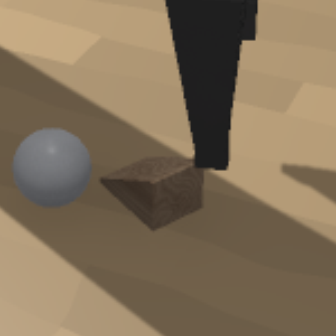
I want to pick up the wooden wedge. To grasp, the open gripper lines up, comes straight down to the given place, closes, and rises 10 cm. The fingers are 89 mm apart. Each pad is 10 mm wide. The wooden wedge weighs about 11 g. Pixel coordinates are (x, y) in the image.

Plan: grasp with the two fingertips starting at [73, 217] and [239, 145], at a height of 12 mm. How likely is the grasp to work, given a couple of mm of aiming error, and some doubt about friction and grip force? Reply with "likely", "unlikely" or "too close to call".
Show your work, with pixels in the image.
Way in: clear.
The fingers overlap it by 10 mm from their tips.
Width at the pads: 27 mm
Once gripped, the pads press on it head-on.
Weight: about 11 g
Center of mass: [157, 185], 0 mm horizontally from the middle of where it's gripped
The pads can hold that.
Answer: likely
